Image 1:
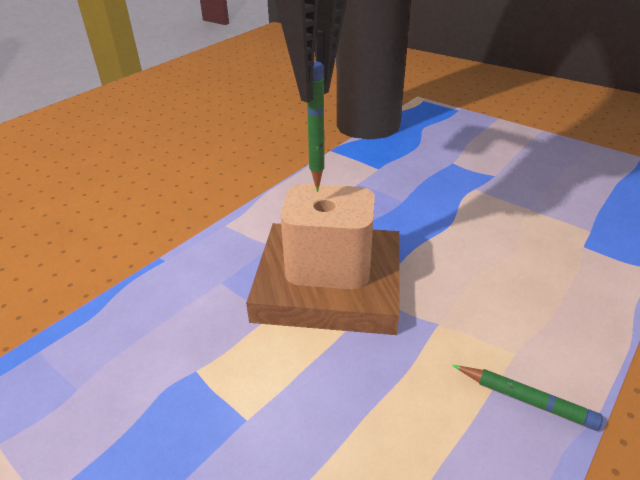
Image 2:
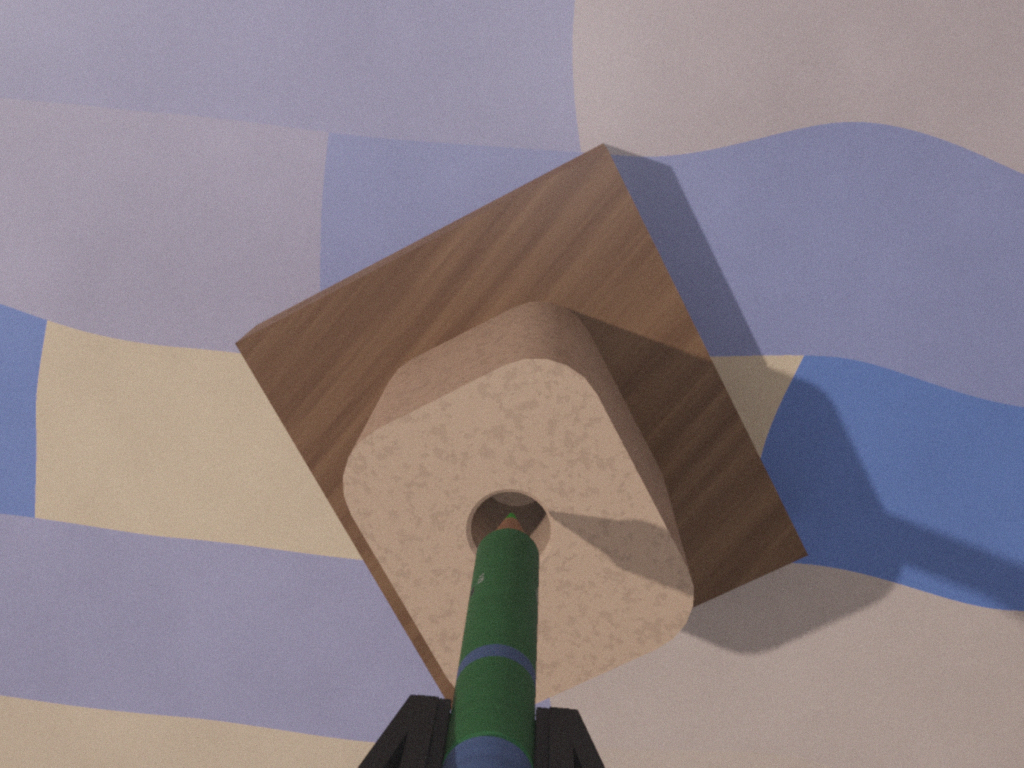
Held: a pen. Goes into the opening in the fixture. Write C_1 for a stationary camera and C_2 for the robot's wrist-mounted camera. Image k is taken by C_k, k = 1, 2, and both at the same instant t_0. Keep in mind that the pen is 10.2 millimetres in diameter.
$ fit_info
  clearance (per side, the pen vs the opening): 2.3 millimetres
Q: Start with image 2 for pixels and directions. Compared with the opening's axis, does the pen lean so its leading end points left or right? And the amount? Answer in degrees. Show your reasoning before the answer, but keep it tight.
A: Leading end at (511, 515)
50 mm back along its center line: (499, 651)
If it were straight, that would be at (499, 651)
The difference has a component of 0.0 px right
At about 7.43 px/mm, that's 0.0 / 7.43 = 0.0 mm
Its tail end leans asin(0.0 / 50) = 0° that way
So: 0 degrees
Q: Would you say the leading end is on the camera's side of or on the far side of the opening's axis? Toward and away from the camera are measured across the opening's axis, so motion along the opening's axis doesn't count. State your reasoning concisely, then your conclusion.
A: Image 2: leading end at (511, 515), opening at (510, 531)
Image 1: leading end at (317, 191), opening at (324, 205)
Let g be the gap along the axis, d the offset away from image 2's camera, and s the offset to the right in image 2
s ≈ -0.1 mm
In image 2 it looks -2.7 mm out along the axis: 0.38 g + 0.93 d = -2.7
In image 1 it looks 9.2 mm out along the axis: 0.83 g - 0.36 d + 0.43 s = 9.2
Solving: g = 8.4 mm, d = -6.3 mm
So: camera's side
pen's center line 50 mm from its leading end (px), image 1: (315, 123)
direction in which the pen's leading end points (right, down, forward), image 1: [0.02, 0.78, 0.62]
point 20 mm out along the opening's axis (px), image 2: (506, 576)
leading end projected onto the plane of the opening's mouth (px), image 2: (513, 499)
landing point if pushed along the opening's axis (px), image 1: (317, 201)
